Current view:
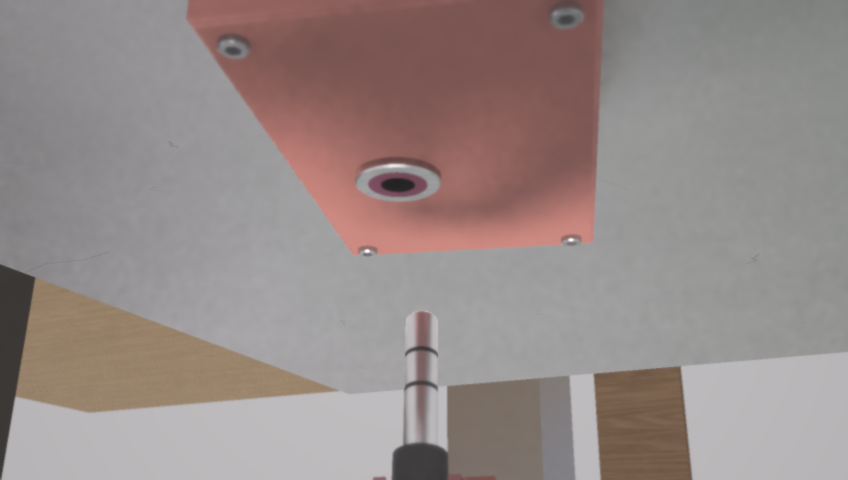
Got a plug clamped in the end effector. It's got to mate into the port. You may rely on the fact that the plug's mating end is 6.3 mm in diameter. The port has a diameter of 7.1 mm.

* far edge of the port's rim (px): (398, 192)
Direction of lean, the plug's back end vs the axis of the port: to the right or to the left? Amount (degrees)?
left, 1°
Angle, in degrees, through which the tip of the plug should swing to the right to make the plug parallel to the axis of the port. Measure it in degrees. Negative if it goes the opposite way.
-1
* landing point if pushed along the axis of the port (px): (422, 195)
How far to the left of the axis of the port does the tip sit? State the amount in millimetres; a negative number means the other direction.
-5.1
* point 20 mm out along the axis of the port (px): (396, 277)
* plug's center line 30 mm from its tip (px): (420, 455)
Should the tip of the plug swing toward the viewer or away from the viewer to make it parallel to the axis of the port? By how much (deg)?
toward, 19°
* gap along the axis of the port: 26.4 mm
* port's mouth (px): (397, 184)
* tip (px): (421, 316)
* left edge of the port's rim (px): (380, 184)
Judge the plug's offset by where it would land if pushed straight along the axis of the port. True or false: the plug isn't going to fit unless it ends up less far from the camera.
True
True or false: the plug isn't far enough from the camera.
False
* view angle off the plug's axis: 55°
